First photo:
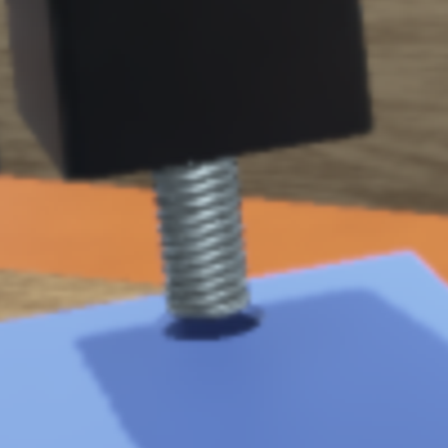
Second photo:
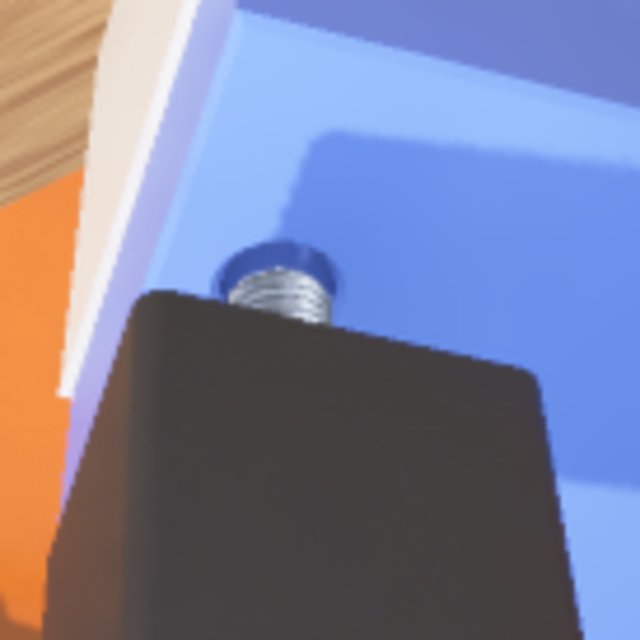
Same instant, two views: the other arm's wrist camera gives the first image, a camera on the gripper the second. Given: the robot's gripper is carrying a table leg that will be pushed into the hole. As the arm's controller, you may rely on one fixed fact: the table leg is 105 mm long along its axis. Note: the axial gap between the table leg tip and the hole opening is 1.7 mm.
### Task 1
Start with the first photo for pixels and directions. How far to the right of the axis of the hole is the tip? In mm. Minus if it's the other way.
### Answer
0.0
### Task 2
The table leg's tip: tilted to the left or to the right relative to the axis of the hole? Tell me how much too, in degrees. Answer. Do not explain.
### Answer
0°
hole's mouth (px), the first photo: [209, 320]
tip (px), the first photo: [208, 306]
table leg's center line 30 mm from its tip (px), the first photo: [181, 46]
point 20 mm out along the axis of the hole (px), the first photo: [192, 150]
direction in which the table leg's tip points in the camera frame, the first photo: [0.10, 0.91, 0.40]
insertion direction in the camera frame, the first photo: [0.10, 0.91, 0.40]
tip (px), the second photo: [278, 306]
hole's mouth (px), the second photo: [278, 294]
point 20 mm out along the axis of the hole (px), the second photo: [283, 447]
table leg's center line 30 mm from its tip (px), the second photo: [288, 555]
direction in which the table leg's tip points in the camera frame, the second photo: [0.00, -0.52, 0.85]
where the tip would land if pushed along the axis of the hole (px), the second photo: [278, 294]
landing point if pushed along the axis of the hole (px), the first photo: [209, 320]
